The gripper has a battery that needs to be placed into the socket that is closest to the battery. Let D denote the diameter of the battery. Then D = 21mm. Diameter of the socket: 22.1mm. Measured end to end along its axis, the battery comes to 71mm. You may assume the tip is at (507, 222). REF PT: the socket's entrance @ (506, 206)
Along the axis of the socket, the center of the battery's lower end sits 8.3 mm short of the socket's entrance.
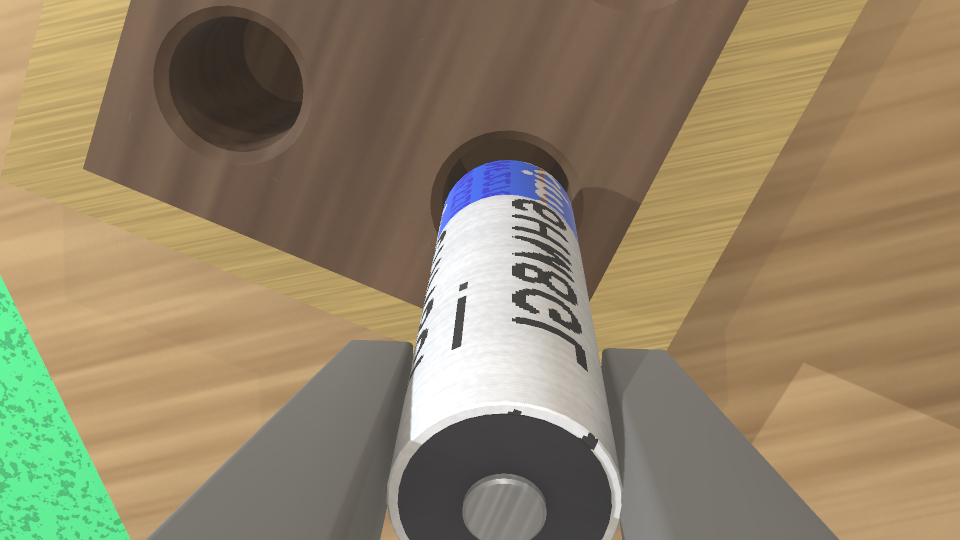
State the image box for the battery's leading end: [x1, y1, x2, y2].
[442, 159, 573, 282]
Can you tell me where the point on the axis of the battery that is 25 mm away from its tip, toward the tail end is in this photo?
(507, 289)
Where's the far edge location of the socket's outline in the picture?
(505, 267)
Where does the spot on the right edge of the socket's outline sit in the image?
(572, 207)
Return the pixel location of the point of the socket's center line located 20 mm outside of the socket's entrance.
(505, 246)
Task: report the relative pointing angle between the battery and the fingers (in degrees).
5
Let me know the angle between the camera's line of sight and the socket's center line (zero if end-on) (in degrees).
17
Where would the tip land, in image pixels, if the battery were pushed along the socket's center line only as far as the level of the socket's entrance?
(508, 206)
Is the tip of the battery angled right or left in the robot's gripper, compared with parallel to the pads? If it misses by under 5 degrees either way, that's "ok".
ok
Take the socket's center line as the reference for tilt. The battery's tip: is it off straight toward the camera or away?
Toward, by 2°.
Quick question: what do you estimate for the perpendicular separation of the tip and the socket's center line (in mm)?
0.3
